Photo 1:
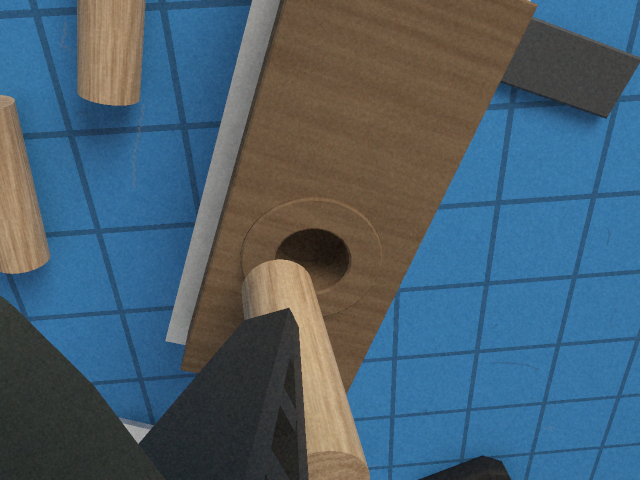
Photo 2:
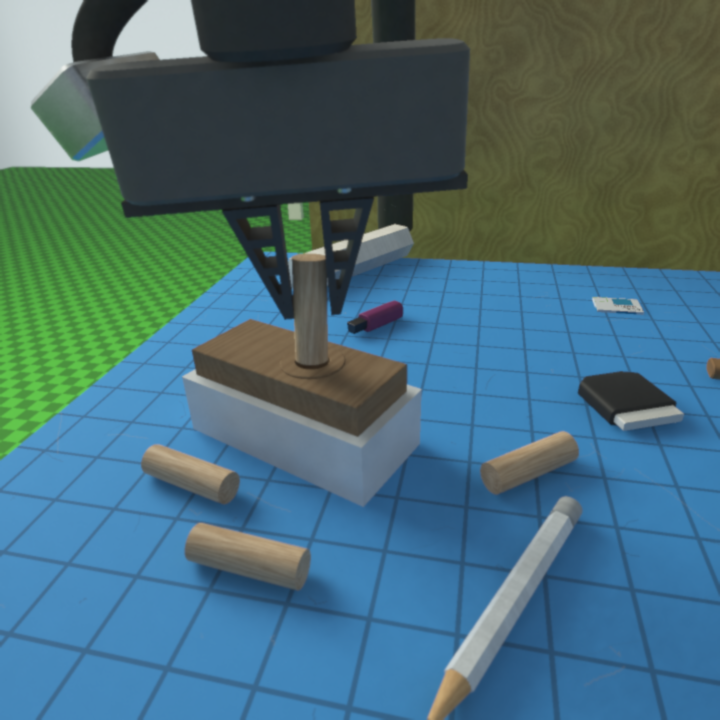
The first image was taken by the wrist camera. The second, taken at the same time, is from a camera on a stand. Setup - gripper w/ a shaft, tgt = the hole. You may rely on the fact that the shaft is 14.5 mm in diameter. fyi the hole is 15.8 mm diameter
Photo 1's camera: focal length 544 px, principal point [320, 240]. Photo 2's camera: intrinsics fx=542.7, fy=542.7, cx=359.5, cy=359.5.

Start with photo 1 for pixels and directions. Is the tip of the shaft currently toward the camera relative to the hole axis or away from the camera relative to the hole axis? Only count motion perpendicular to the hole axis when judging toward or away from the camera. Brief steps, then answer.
Photo 1: tip at [277, 289], hole at [312, 262]
Photo 2: tip at [311, 358], hole at [312, 360]
Let g be the gap along the axis, d the offset away from photo 1's camera, and s the offset to the right in photo 1
s ≈ -7.6 mm
In photo 1 it looks 4.5 mm out along the axis: 0.55 g + 0.84 d + 0.05 s = 4.5
In photo 2 it looks 0.9 mm out along the axis: 0.87 g - 0.16 d + 0.46 s = 0.9
Solving: g = 5.5 mm, d = 2.2 mm
Answer: away
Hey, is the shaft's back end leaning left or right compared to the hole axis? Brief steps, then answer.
Tip at [277, 289]
30 mm back along its center line: [299, 400]
If it were straight, that would be at [278, 401]
The difference has a component of 21.2 px right
At about 6.38 px/mm, that's 21.2 / 6.38 = 3.3 mm
Its back end leans asin(3.3 / 30) = 6° that way, so its tip points left
Answer: right
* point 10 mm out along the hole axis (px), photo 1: [315, 290]
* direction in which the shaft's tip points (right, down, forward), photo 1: [-0.19, -0.51, 0.84]
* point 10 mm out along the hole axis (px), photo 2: [311, 341]
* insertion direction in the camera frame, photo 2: [0.03, 0.87, 0.49]
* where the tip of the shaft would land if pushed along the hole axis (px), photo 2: [312, 369]
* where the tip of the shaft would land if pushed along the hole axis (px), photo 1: [277, 274]
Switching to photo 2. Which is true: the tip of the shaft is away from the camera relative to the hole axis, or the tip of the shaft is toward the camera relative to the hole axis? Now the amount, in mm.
toward, 7.9 mm
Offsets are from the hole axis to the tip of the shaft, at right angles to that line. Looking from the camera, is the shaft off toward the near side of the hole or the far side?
Near side
